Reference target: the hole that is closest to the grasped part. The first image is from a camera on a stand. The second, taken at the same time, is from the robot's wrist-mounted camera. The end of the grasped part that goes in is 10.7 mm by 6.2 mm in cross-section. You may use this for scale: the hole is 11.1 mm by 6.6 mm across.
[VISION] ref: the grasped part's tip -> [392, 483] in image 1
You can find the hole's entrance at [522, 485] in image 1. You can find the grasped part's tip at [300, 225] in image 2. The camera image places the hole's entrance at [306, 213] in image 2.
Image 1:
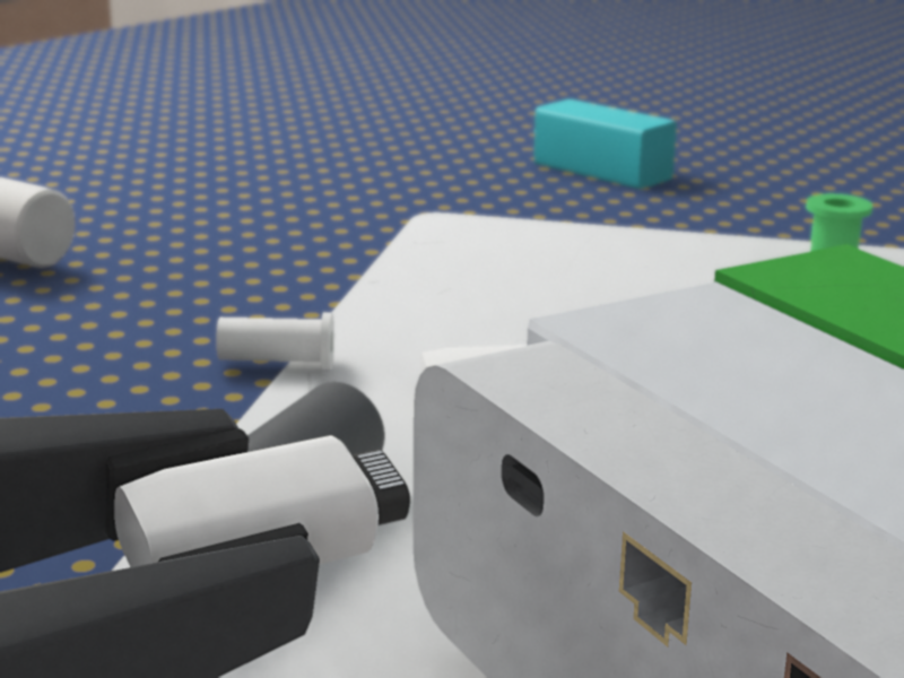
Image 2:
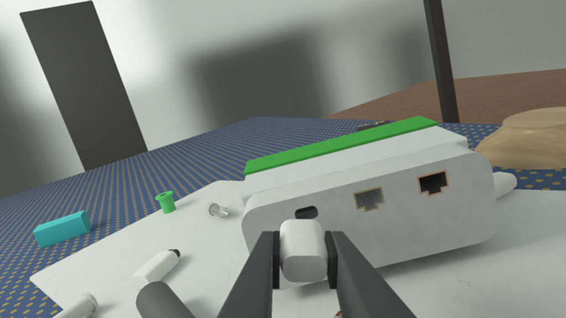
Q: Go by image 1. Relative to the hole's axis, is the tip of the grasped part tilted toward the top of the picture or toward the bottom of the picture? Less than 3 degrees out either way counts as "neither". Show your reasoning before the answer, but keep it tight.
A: Tip at [392, 483]
30 mm back along its center line: [177, 531]
If it were straight, that would be at [178, 536]
The difference has a component of 5.0 px toward the top of the picture
At about 8.08 px/mm, that's 5.0 / 8.08 = 0.6 mm
Its back end leans asin(0.6 / 30) = 1° that way, so its tip points toward the bottom of the picture
=> neither

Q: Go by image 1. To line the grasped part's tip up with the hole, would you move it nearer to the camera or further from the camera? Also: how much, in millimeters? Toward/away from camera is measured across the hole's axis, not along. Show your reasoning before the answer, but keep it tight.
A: Image 1: tip at [392, 483], hole at [522, 485]
Image 2: tip at [300, 225], hole at [306, 213]
Let g be the gap along the axis, d the offset away from image 1's camera, and s the offset downward in image 1
s ≈ -4.5 mm
In image 1 it looks 16.7 mm out along the axis: 0.88 g + 0.48 d + 0.01 s = 16.7
In image 2 it looks -3.5 mm across the axis (right is positive): -0.81 d + 0.59 s = -3.5
Solving: g = 18.5 mm, d = 1.0 mm
=> Nearer, 1.0 mm

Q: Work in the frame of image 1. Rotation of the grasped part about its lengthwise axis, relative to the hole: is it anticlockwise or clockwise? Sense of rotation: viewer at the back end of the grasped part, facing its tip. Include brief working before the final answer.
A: Across its tip, its midline runs from [375, 459] to [410, 509]
Matched to the hole, that would run from [374, 467] to [411, 500]
So it's rolled about 15° clockwise
=> Clockwise
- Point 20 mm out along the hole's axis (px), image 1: [394, 518]
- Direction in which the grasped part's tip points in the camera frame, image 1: [0.87, -0.15, 0.47]
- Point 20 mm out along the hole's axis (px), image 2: [309, 232]
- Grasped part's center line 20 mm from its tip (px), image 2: [302, 247]
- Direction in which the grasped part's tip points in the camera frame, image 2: [0.01, -0.22, 0.97]
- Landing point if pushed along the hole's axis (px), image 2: [298, 209]
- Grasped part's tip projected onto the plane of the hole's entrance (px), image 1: [510, 454]

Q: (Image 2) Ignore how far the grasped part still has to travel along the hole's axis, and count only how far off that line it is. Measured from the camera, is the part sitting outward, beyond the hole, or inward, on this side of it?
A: Inward

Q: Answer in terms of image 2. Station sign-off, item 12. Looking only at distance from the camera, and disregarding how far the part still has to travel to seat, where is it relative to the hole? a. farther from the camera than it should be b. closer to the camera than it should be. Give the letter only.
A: b

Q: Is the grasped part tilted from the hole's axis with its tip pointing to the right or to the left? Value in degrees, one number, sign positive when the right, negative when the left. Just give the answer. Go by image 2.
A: 0

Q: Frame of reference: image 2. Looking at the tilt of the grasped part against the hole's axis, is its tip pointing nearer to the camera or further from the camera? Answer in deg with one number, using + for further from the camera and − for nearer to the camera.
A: +1
